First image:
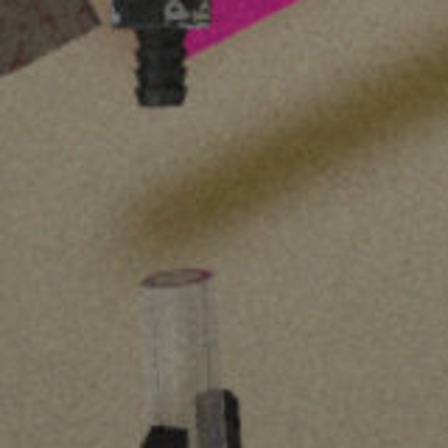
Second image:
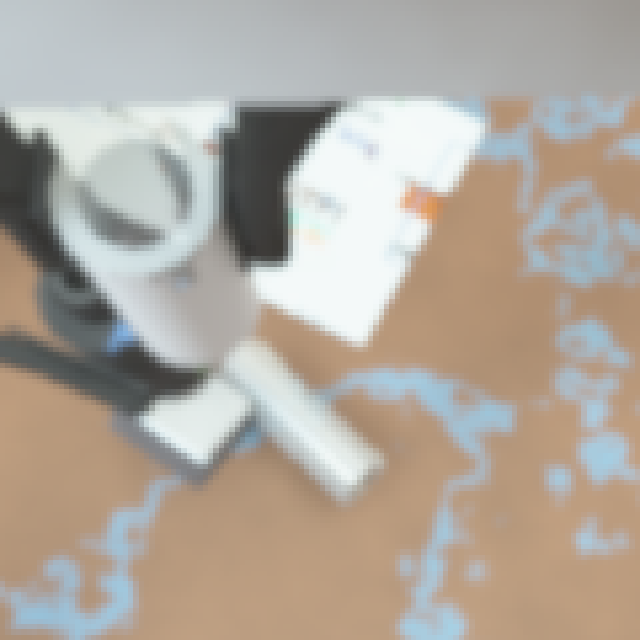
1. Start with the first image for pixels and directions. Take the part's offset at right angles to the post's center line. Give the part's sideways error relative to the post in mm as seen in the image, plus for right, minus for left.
+2.6 mm
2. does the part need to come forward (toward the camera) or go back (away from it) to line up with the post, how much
forward, 20.4 mm
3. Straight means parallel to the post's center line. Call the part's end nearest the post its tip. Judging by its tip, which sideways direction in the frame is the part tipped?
Left
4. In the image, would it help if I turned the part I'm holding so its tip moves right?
Yes
